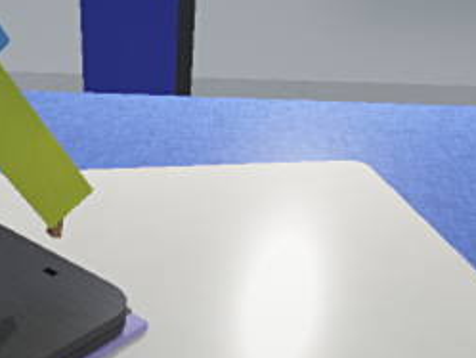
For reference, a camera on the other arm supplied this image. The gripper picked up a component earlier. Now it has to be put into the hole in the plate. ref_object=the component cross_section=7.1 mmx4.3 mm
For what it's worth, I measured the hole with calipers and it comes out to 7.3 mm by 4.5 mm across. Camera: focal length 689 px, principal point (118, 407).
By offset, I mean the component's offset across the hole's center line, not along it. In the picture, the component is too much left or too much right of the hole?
Too much right
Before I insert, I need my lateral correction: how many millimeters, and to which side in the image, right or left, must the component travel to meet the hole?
1.7 mm, left
